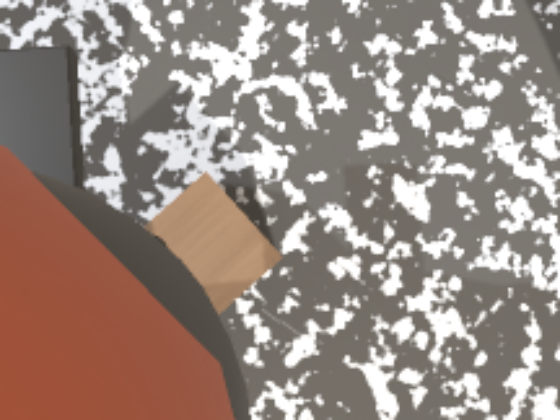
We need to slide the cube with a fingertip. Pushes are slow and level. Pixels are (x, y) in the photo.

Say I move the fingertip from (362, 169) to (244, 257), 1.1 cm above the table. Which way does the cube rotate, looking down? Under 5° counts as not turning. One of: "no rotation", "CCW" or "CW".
CW

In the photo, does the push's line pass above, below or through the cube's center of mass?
Below it

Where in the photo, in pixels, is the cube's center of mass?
(205, 251)
